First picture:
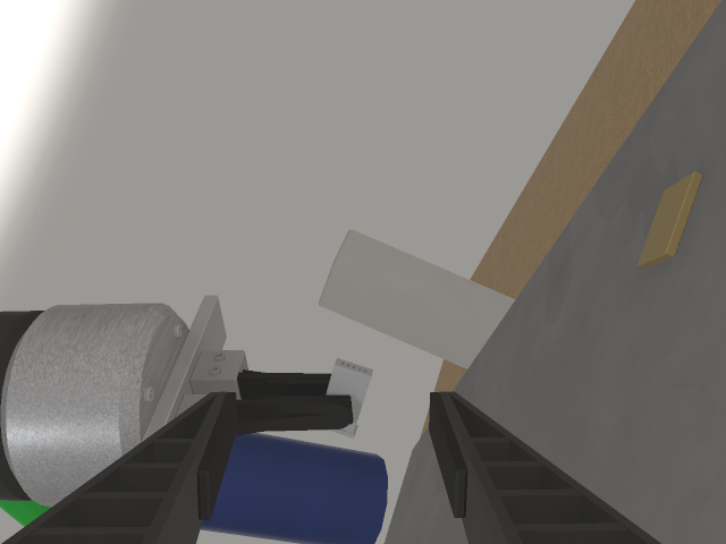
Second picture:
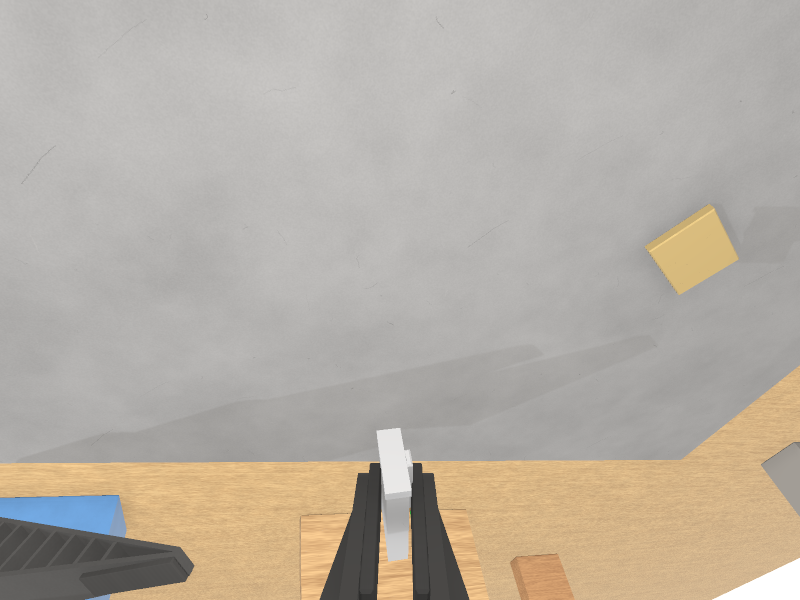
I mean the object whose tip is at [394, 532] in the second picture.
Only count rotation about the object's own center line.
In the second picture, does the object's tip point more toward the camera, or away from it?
Away
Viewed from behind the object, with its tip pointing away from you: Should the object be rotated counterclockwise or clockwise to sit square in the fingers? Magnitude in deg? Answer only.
Clockwise, 8°
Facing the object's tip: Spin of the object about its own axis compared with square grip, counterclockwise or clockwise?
Clockwise
